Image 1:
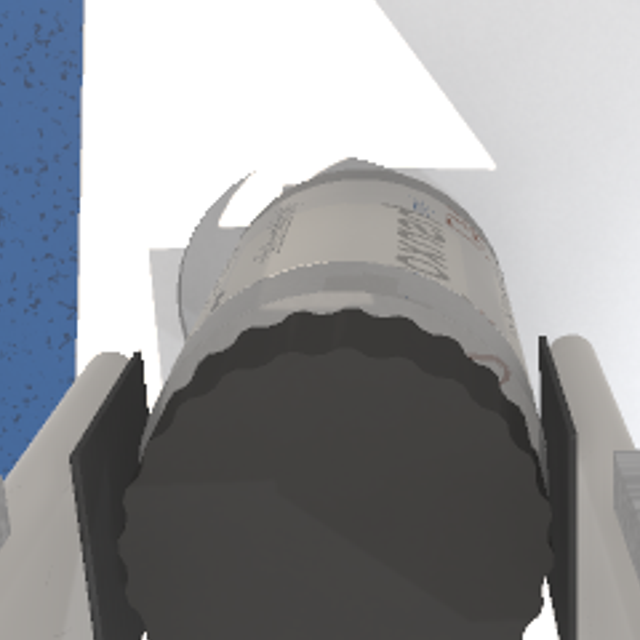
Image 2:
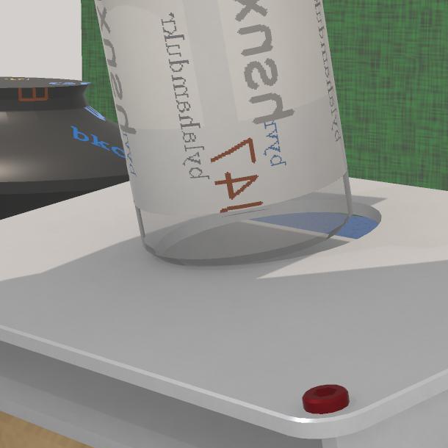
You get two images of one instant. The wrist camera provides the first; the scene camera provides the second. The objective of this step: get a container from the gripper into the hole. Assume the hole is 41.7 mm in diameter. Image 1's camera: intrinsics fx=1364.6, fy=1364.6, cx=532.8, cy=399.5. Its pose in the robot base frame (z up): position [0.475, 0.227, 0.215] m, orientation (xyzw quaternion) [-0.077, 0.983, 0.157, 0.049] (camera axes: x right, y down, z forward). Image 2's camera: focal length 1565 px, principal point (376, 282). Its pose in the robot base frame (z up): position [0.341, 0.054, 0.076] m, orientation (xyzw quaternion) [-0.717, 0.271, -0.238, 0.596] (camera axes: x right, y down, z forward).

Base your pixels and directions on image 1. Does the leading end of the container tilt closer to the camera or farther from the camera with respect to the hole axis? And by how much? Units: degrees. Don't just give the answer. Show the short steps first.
If it were straight, the container would be seen about 15° from end-on
It's seen about 16° from end-on
Its rear end leans 16 - 15 = 1° farther from the camera, so its leading end points closer to the camera
Answer: closer, 1 degree
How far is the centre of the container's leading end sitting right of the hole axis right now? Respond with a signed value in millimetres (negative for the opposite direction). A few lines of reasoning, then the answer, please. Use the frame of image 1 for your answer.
Leading end at (366, 305), hole at (329, 304)
Gap along the axis ≈ 0.5 mm
Pushed straight in, it lands at (366, 304)
Its miss has a component of 35.9 px right
Scale that way ≈ 7.26 px/mm
Offset = 35.9 / 7.26 = 4.9 mm
Answer: 4.9
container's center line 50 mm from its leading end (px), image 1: (352, 434)
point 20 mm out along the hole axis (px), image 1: (317, 345)
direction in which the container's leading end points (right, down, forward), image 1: [-0.09, -0.34, 0.94]
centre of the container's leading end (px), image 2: (249, 235)
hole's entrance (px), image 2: (269, 230)
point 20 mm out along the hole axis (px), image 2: (254, 124)
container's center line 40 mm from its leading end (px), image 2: (212, 17)
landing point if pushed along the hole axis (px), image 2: (250, 238)
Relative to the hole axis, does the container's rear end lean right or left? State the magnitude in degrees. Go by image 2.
left, 1 degree
